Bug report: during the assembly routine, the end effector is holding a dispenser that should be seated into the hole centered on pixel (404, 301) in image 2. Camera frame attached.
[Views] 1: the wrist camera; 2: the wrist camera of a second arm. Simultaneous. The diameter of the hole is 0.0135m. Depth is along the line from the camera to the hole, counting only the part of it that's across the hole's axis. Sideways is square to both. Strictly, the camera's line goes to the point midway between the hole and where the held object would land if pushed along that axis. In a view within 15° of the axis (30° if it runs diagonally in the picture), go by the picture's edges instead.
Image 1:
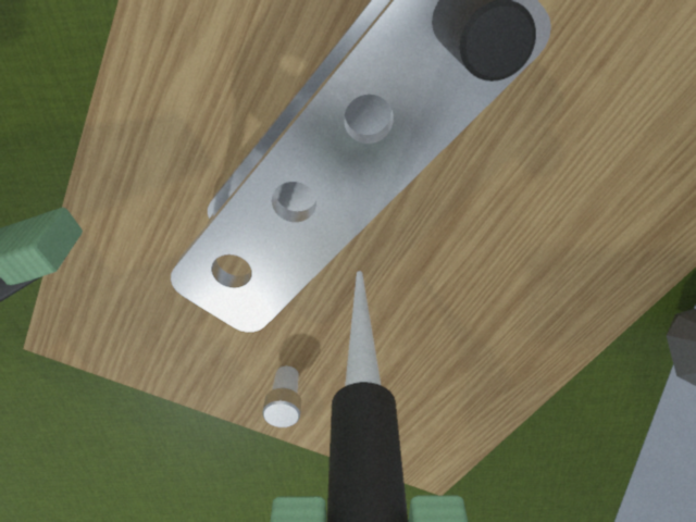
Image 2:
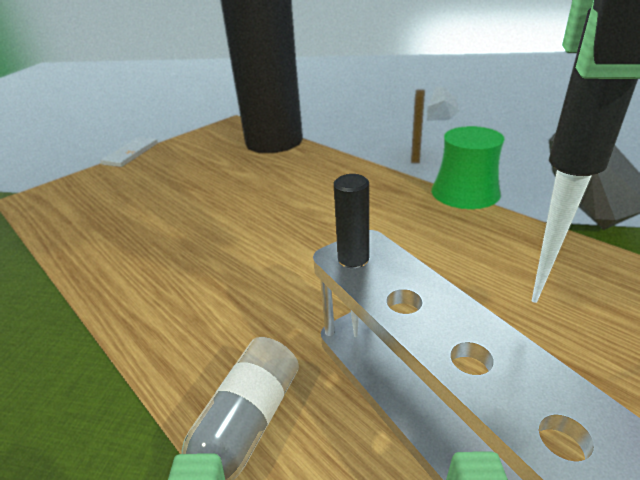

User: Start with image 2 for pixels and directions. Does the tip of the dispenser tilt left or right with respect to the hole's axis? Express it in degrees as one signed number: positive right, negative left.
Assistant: 0
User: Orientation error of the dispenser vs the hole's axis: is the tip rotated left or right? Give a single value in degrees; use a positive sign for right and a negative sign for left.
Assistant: 0
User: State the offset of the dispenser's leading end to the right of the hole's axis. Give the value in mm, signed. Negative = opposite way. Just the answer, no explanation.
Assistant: 43.2
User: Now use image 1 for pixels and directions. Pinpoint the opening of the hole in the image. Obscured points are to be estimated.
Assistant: (368,119)
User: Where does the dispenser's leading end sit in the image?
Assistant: (359,273)
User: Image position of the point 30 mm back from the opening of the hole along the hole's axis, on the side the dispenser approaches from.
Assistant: (373,158)
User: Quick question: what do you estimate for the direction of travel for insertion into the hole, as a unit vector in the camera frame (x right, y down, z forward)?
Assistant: [0.00, -0.53, 0.85]
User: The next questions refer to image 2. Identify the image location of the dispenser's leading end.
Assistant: (534,300)
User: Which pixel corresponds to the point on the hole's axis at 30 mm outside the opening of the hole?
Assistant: (408,237)
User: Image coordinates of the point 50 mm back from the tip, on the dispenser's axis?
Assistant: (576,165)
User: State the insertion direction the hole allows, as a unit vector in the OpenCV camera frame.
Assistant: [0.07, 0.80, 0.59]
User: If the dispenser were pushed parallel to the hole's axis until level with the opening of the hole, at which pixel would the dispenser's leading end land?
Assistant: (527,323)
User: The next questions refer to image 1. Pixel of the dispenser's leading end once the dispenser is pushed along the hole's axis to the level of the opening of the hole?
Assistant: (358,254)
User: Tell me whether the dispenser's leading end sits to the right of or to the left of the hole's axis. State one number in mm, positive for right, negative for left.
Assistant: -5.1
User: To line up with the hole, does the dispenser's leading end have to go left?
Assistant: No
